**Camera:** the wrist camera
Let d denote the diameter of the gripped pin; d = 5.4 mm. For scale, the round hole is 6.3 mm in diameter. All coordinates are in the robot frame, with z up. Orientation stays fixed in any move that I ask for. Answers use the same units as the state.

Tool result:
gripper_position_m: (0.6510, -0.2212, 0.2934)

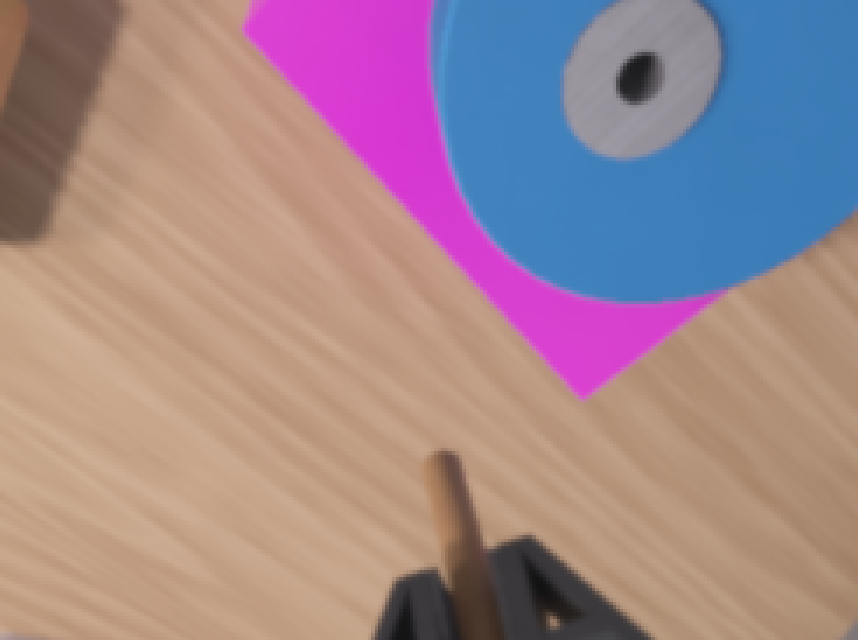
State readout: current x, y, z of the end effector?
(0.6510, -0.2212, 0.2934)
